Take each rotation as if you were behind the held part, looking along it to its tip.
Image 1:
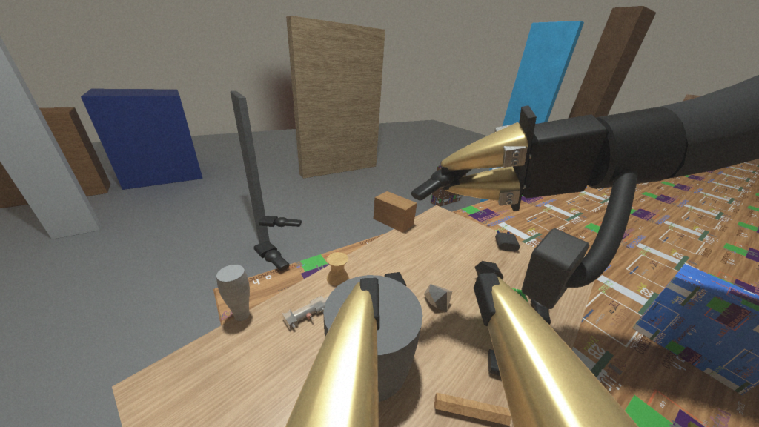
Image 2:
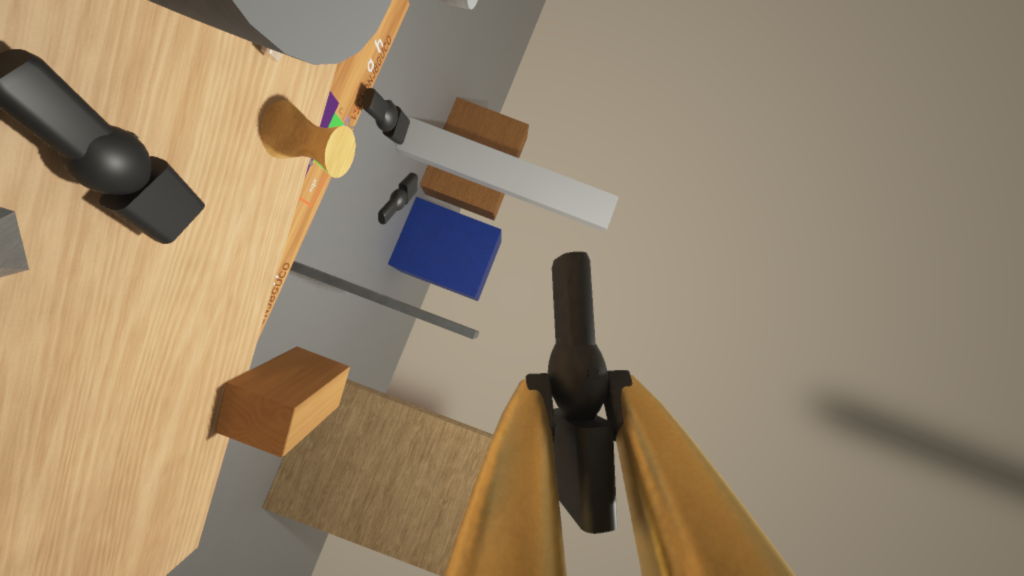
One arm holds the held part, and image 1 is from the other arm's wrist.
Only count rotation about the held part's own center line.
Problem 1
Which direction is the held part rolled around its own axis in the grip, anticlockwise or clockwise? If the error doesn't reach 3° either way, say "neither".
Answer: Clockwise

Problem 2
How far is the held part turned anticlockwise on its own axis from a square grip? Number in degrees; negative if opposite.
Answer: -13
